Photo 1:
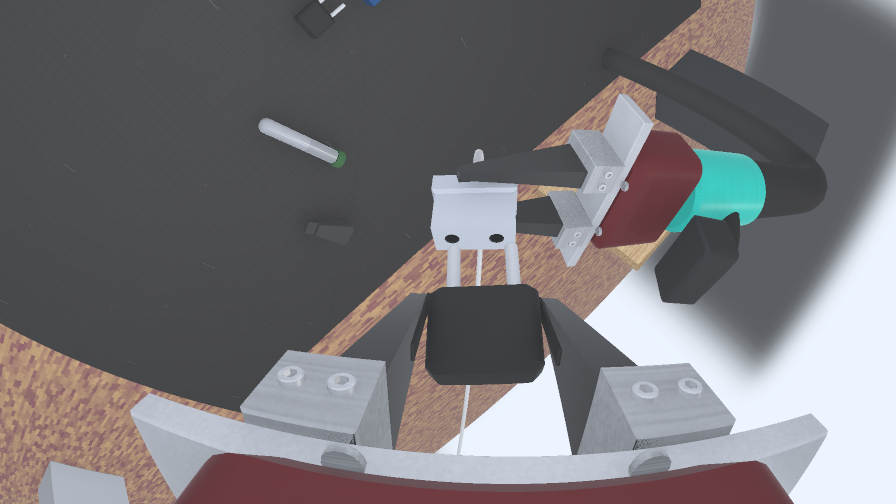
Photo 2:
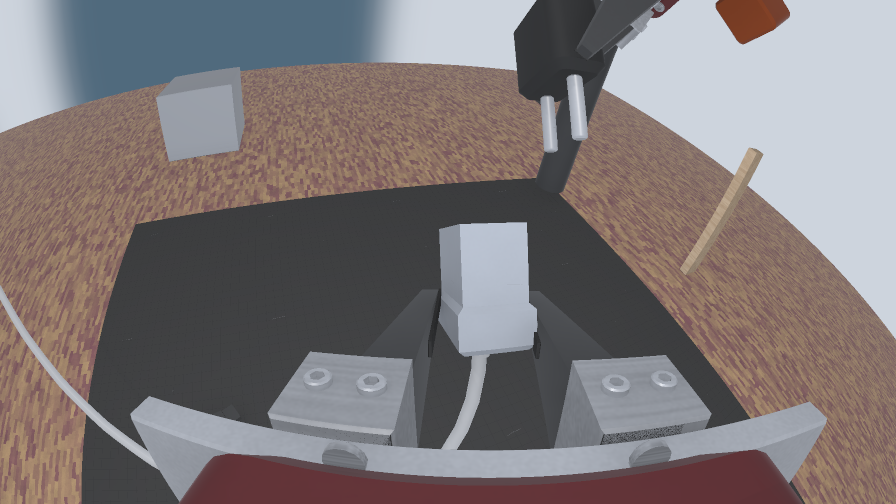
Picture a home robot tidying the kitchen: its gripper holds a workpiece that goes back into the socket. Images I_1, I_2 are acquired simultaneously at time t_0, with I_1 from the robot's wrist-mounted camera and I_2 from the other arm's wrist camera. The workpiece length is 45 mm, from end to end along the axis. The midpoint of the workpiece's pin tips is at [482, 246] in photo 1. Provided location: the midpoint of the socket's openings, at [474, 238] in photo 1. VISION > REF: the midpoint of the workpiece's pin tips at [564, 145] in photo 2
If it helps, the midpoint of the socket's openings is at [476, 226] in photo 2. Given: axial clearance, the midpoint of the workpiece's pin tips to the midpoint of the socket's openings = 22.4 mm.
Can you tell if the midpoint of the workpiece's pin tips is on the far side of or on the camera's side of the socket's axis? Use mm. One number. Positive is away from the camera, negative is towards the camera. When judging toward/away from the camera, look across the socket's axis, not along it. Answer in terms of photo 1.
-26.3
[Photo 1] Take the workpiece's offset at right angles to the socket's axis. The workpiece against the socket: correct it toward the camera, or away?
away
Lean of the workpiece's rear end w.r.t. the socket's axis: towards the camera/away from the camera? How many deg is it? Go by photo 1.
0°
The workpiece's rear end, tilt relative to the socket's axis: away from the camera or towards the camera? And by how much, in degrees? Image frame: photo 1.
0°
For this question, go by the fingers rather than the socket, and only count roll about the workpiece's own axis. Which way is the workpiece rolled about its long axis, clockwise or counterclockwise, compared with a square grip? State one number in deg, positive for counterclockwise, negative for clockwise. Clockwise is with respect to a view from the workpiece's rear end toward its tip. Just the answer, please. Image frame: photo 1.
5
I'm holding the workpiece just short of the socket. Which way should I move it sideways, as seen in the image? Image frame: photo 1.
Left.
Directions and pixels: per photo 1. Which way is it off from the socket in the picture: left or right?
Right
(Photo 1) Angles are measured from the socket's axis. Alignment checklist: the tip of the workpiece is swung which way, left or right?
left
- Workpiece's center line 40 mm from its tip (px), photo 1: [485, 363]
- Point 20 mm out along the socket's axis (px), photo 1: [472, 279]
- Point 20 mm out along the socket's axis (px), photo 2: [473, 155]
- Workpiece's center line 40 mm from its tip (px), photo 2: [552, 24]
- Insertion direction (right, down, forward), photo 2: [0.04, 1.00, 0.03]
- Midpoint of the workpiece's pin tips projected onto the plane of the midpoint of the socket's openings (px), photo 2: [569, 223]
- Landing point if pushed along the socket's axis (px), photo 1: [483, 197]
